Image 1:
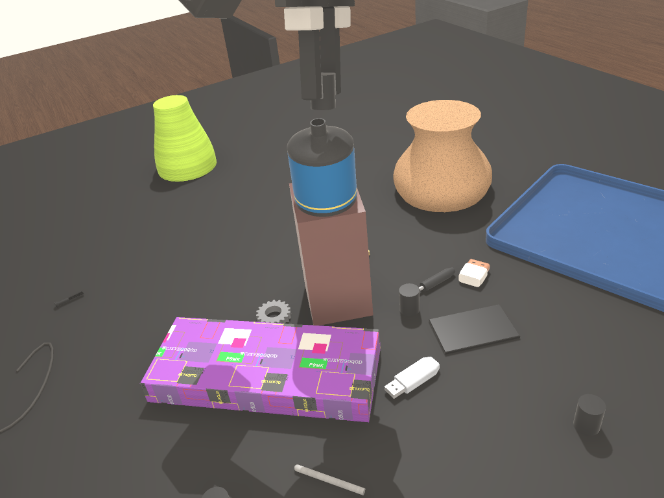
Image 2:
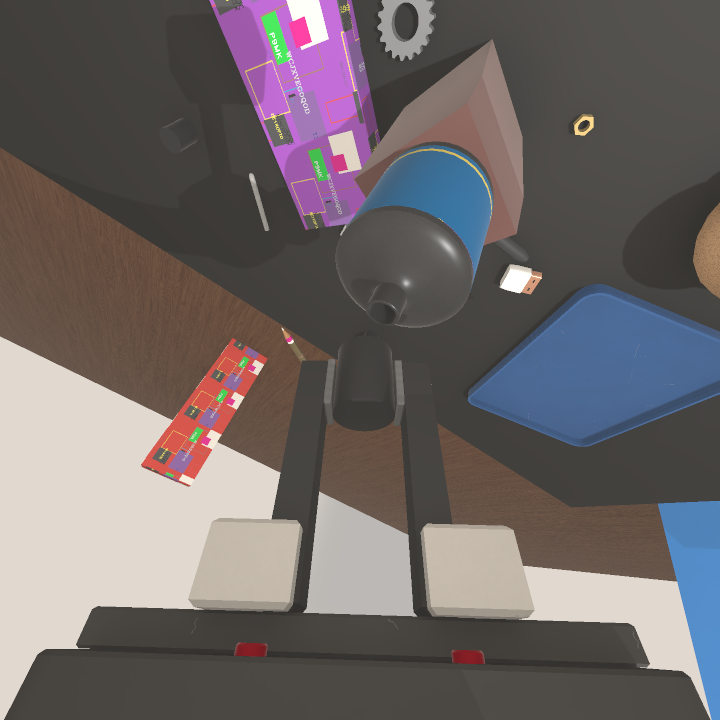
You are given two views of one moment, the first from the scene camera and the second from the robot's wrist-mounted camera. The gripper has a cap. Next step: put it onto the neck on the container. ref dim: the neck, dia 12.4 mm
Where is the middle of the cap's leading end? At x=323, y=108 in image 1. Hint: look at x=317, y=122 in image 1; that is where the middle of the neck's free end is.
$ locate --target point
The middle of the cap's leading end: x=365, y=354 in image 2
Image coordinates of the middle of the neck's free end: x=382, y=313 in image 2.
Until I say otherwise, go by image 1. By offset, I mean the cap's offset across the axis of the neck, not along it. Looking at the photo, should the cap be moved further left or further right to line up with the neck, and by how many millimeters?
Further left, 5 mm

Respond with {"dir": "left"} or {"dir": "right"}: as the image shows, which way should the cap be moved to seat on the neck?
{"dir": "left"}

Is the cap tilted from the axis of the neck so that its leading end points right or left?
Left

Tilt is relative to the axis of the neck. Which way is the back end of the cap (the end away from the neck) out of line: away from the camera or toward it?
Away from the camera

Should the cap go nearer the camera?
No

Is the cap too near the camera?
Yes

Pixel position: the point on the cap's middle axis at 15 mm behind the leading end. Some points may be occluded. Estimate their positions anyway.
x=322, y=87

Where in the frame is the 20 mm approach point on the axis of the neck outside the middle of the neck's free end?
x=315, y=98

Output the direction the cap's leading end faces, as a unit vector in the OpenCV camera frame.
[0.03, 0.93, 0.36]

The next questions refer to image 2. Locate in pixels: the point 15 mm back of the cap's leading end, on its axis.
x=364, y=389

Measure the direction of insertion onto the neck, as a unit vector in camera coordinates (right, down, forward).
[0.36, -0.77, 0.52]

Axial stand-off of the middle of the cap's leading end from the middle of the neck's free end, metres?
0.014 m

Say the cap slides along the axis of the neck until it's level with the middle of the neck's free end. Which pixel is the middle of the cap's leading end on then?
x=378, y=325

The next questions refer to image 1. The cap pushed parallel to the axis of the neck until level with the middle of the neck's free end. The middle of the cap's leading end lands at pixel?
x=324, y=124

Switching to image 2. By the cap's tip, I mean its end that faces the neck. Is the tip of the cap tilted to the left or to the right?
The tip is tilted to the left.

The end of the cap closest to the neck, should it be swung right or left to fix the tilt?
It should be swung right.
